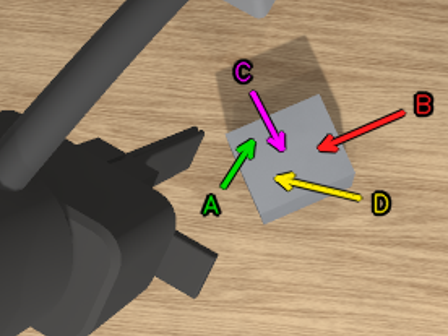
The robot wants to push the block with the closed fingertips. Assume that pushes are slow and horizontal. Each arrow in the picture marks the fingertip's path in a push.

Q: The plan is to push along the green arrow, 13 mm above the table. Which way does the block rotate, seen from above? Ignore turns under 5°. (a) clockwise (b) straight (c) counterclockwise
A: a
